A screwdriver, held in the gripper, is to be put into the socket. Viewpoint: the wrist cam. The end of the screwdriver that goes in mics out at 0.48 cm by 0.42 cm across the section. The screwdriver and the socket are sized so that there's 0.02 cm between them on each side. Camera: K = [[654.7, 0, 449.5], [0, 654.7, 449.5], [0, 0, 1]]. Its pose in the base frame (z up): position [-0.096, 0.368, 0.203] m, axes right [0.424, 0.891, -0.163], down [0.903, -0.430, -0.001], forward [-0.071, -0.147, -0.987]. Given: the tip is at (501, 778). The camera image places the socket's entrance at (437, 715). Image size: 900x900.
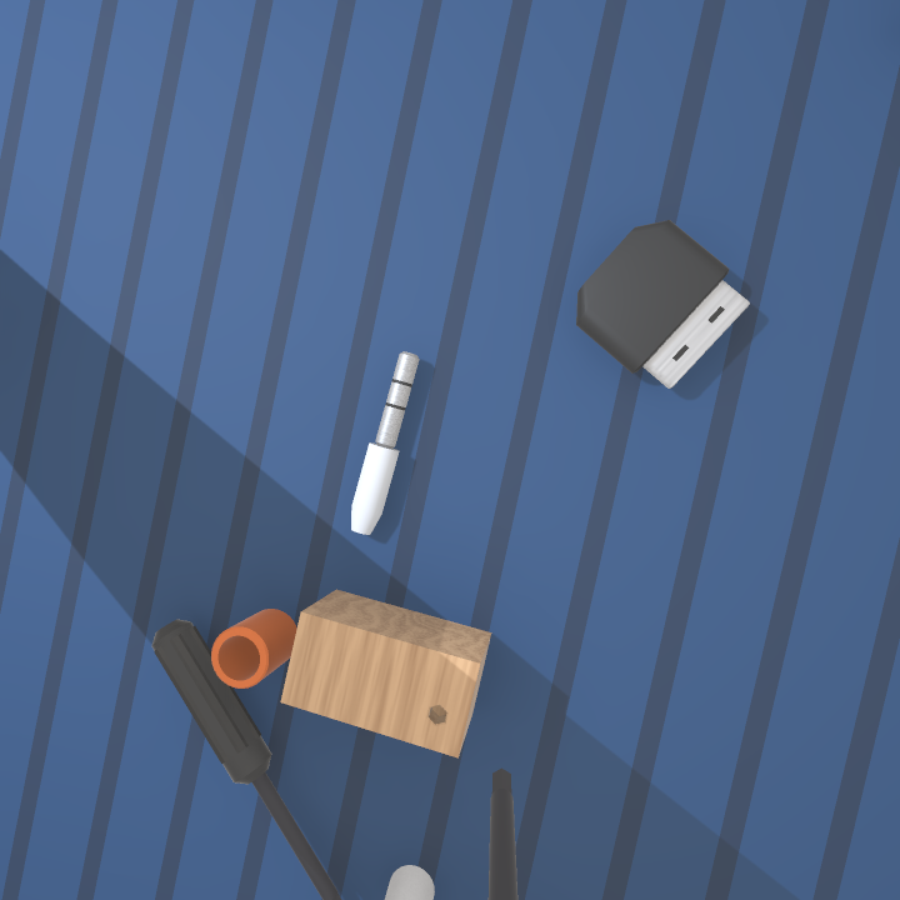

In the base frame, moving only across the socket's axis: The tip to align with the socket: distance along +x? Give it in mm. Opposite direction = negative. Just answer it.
-11.6

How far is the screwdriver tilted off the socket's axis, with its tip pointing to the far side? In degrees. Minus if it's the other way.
3

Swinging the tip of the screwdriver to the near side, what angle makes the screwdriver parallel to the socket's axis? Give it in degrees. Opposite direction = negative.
3

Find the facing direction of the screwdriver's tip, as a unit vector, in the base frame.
[-0.01, -0.10, -1.00]

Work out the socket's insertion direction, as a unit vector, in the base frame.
[0.00, 0.00, -1.00]

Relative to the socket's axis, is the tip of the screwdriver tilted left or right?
left

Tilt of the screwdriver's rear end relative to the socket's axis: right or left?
right

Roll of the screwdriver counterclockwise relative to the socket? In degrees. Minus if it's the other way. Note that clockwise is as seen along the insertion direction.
14

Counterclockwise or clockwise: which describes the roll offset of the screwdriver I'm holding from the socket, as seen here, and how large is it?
Counterclockwise, 14°.

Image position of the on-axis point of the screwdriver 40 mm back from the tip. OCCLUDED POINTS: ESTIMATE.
(503, 889)

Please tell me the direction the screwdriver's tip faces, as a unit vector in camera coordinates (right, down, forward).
[0.07, 0.03, 1.00]

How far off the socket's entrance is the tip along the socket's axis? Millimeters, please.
23.4 mm

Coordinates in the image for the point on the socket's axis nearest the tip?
(419, 755)

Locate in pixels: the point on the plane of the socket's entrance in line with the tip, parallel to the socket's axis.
(509, 734)
